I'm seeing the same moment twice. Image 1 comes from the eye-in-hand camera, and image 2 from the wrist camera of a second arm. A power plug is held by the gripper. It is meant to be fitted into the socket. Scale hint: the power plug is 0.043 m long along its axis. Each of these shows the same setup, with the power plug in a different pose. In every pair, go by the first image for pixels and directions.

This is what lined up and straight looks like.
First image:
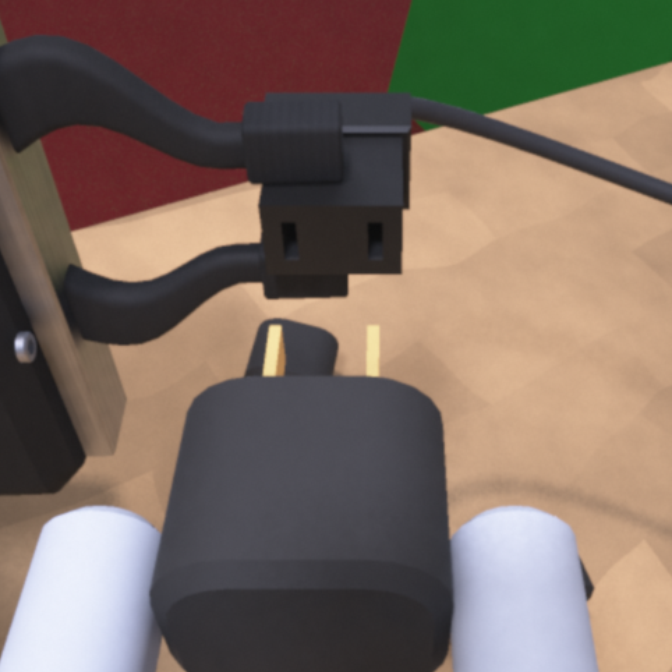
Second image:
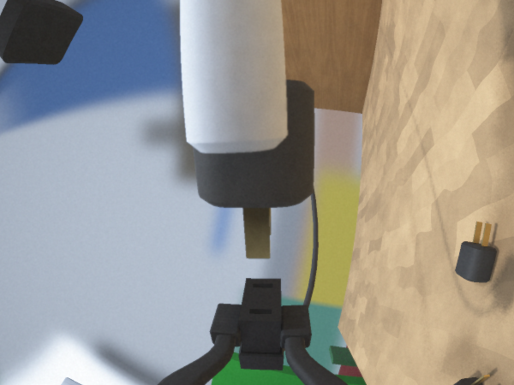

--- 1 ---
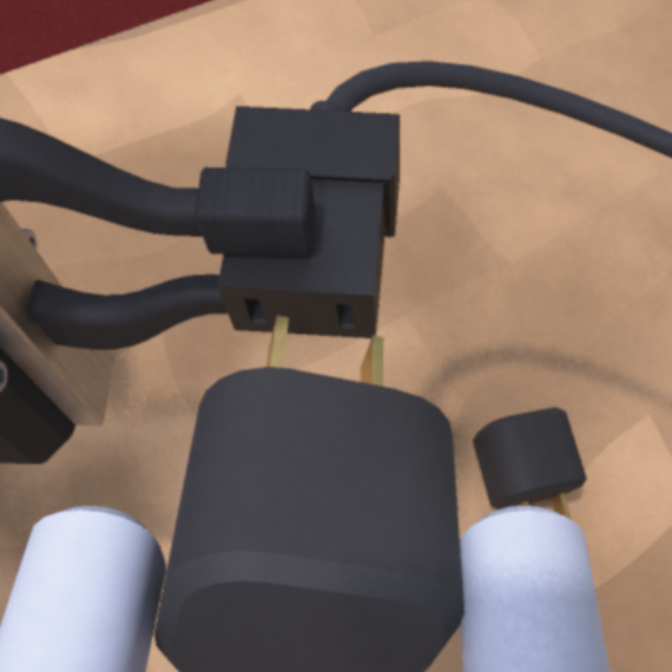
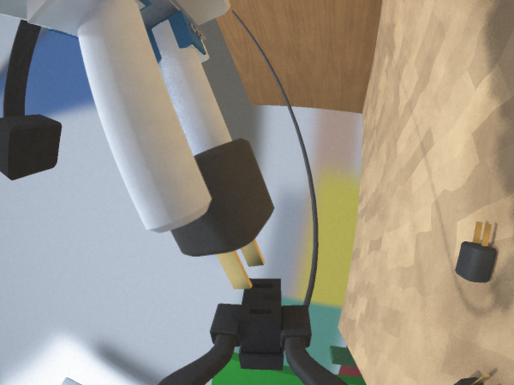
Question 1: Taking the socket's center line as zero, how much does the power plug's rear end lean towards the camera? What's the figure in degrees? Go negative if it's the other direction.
19
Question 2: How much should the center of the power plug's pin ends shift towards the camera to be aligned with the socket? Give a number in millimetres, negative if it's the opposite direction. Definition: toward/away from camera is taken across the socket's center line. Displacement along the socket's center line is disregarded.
-4.5
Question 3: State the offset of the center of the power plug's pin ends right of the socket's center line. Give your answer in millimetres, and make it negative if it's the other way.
3.9
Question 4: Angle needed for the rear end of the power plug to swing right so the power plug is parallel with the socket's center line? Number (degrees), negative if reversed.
-1
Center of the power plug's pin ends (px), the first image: [325, 341]
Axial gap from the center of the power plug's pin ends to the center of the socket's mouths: 5.8 mm

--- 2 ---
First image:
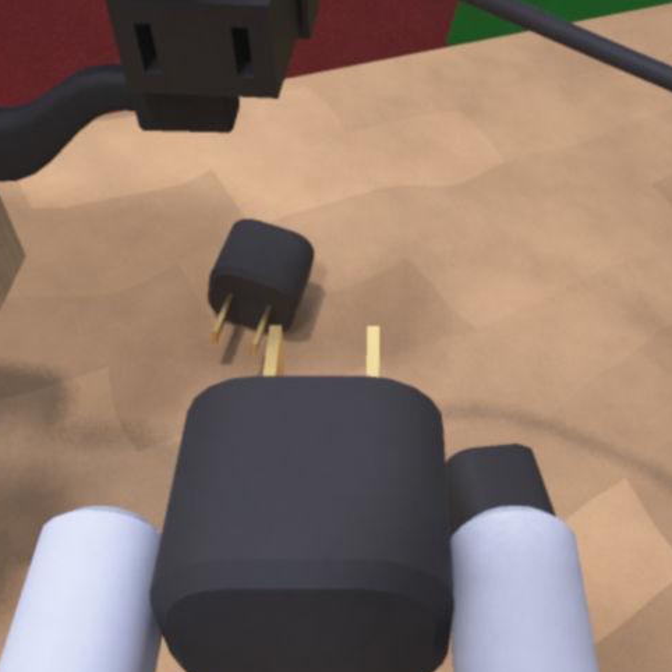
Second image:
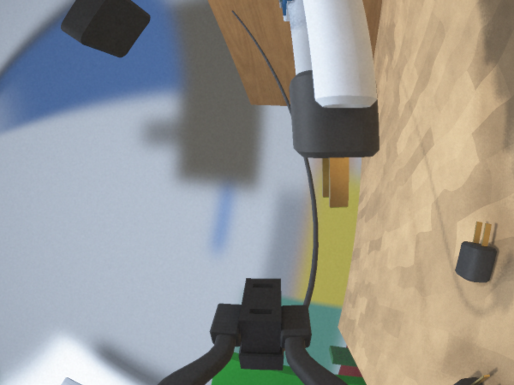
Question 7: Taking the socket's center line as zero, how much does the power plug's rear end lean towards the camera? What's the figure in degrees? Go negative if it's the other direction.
4
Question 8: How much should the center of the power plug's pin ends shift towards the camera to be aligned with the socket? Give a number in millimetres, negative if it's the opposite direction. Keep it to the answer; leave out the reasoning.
17.7
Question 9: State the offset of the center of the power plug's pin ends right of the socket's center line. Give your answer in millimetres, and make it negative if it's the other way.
26.7
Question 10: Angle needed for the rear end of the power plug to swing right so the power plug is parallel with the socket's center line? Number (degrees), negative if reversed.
-4
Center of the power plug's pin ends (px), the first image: [325, 341]
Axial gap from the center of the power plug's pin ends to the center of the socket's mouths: 26.7 mm

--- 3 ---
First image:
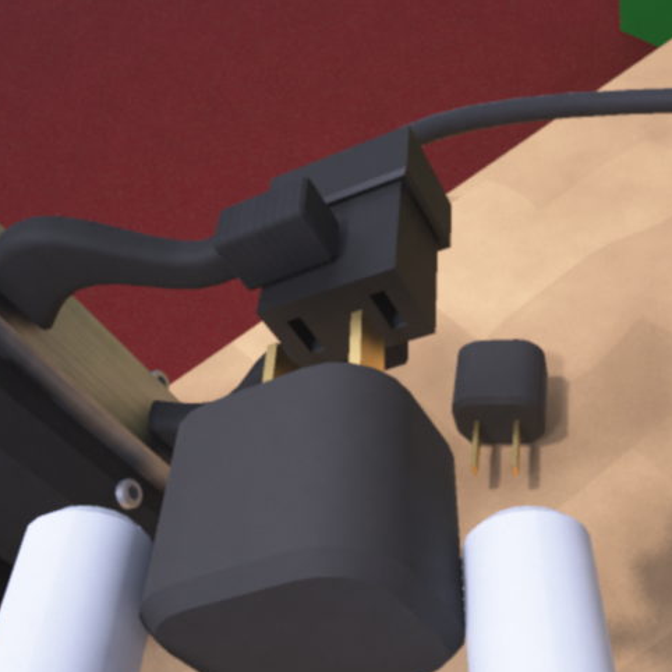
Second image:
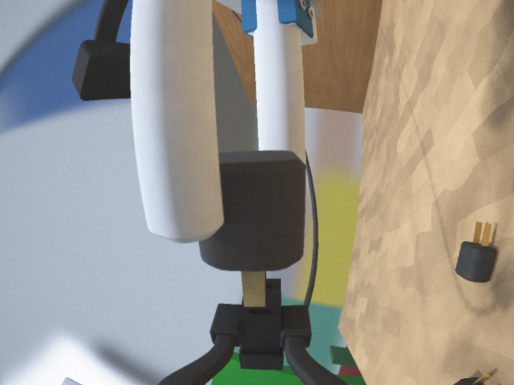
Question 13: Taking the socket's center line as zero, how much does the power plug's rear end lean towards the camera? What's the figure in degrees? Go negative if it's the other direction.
2
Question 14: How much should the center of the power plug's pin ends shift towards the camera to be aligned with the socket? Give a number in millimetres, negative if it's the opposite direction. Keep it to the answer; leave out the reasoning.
-0.3
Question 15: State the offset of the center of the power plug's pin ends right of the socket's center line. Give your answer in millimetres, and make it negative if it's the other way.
-2.4
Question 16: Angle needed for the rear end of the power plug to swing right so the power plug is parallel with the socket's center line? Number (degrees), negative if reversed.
-3
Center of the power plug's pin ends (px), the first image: [325, 341]
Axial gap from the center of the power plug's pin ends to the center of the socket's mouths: 4.0 mm

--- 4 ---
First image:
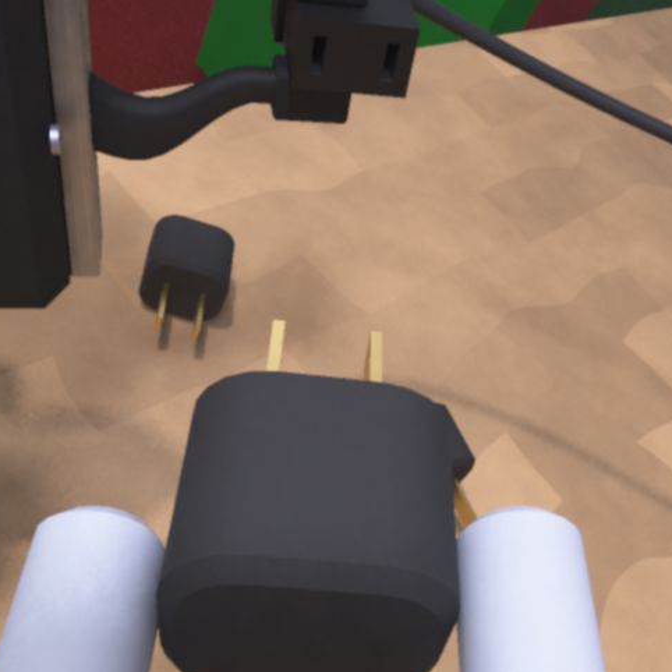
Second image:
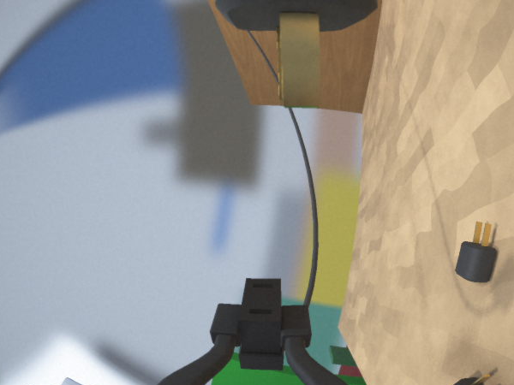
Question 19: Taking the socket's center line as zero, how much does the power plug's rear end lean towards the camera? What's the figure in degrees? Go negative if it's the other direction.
3
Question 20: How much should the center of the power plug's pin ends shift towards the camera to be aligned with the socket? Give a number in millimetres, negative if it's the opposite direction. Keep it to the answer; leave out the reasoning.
5.8
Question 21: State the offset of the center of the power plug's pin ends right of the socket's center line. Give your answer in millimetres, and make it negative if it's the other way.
-12.6
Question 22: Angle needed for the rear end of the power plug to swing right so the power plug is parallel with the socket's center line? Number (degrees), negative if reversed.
9
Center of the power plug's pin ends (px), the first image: [325, 341]
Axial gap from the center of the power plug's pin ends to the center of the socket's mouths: 59.4 mm
